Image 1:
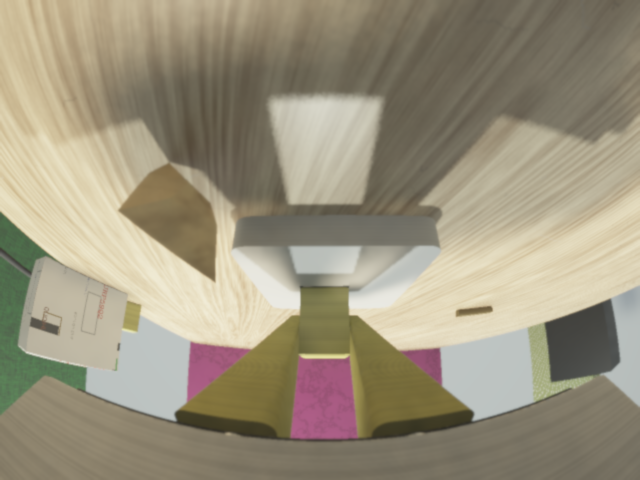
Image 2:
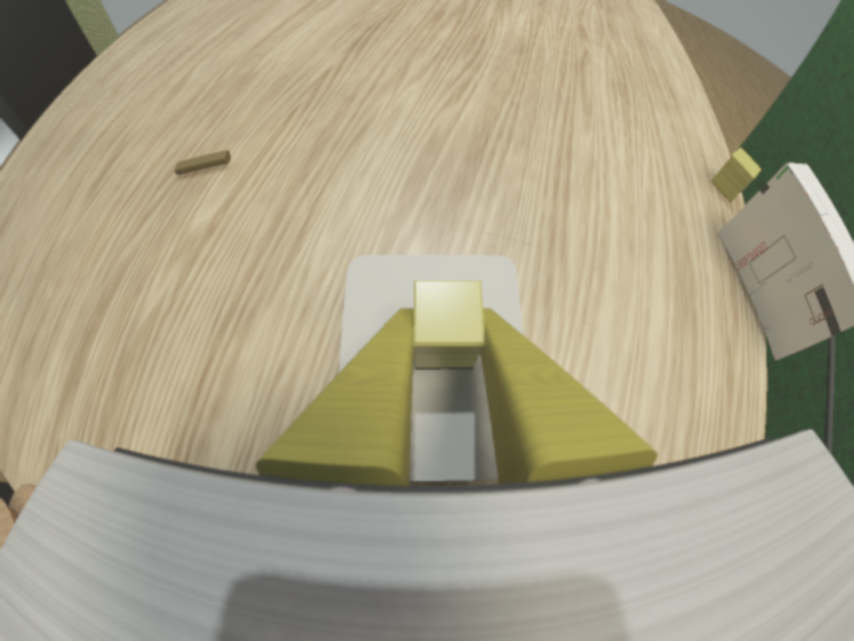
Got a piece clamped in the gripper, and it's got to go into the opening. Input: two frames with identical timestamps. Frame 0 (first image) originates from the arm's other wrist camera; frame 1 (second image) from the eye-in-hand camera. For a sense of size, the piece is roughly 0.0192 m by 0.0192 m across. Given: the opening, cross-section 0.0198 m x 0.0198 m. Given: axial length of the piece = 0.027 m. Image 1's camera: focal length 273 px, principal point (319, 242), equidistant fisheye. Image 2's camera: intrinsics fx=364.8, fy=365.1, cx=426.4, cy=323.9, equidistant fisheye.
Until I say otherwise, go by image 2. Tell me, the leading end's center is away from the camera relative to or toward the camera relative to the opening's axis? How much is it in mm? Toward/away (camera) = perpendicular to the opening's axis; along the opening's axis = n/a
0 mm
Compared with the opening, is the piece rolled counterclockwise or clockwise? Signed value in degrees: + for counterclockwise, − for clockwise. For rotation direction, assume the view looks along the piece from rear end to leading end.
0
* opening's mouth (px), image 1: (324, 292)
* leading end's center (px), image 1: (324, 293)
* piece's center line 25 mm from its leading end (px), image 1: (324, 351)
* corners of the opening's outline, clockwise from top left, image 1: (299, 285), (349, 285), (345, 298), (302, 298)
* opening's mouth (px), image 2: (444, 341)
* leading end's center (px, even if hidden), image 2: (444, 340)
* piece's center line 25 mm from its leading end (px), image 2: (448, 314)
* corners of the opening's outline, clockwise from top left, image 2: (415, 314), (471, 314), (474, 369), (414, 369)
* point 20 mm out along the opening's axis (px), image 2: (447, 320)
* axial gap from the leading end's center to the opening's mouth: 0 mm
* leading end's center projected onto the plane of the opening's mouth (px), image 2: (444, 340)
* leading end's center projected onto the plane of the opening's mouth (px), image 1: (324, 292)
